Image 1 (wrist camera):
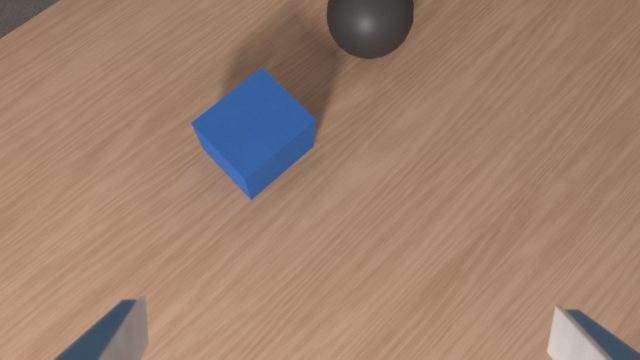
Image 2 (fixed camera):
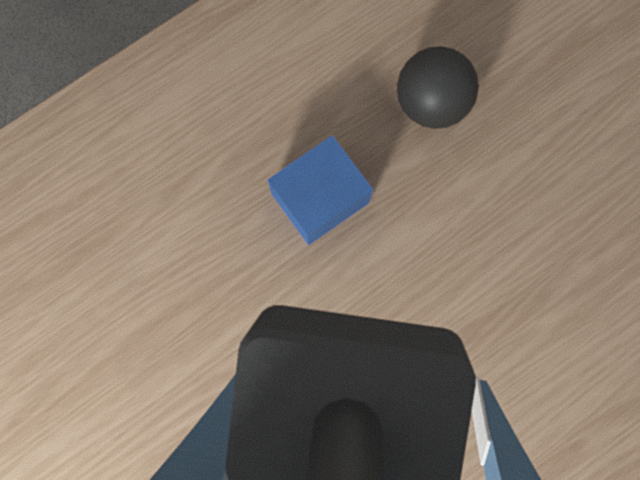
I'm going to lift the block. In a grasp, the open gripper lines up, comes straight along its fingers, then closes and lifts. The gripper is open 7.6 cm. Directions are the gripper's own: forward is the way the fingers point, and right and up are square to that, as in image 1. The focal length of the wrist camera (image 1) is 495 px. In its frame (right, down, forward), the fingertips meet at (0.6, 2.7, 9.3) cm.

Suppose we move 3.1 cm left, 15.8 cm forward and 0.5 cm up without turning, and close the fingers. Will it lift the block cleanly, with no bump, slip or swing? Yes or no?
Yes

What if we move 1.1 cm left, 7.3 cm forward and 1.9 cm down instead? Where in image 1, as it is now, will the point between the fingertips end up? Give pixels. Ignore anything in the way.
(298, 253)

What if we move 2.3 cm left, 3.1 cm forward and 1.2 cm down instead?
(247, 297)
